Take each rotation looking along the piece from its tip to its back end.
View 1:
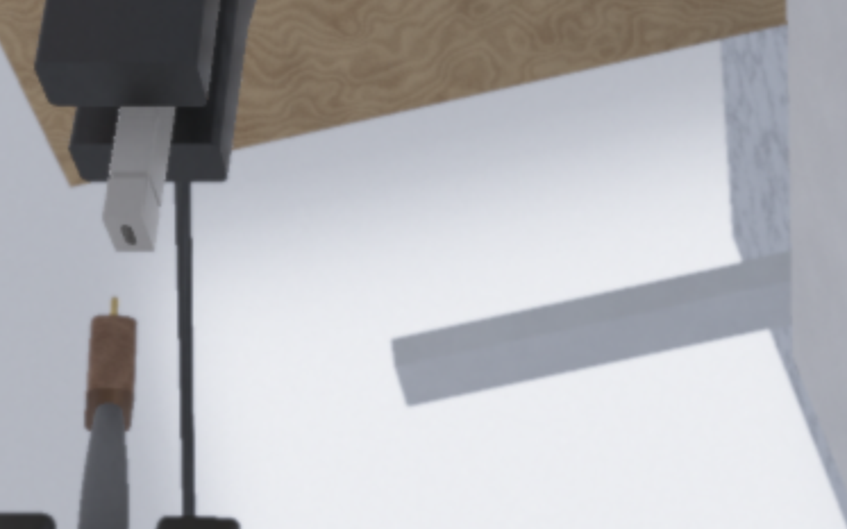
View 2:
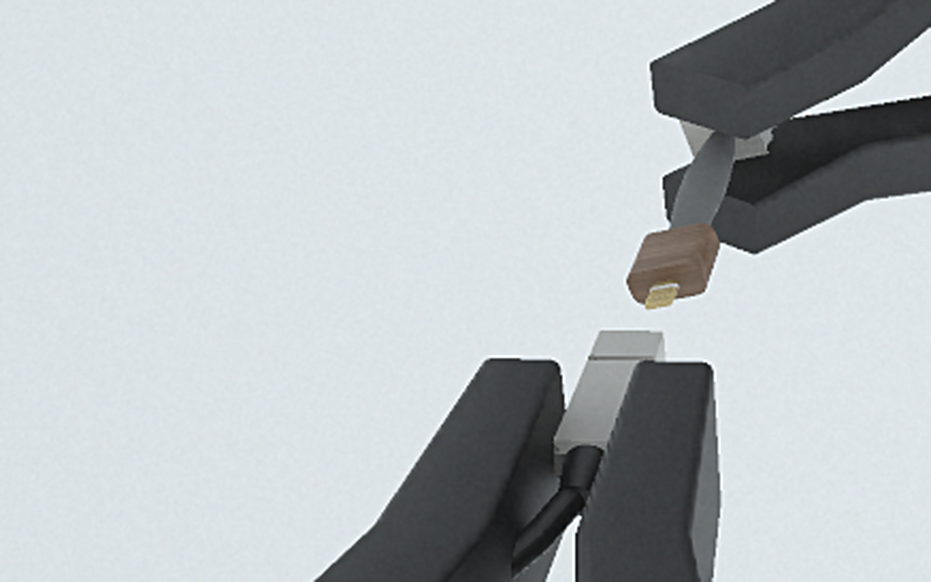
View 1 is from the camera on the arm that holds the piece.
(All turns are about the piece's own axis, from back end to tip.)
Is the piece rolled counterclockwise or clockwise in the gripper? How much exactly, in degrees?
Counterclockwise, 13.6 deg
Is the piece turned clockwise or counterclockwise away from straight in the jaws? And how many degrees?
Counterclockwise, 13.6 deg
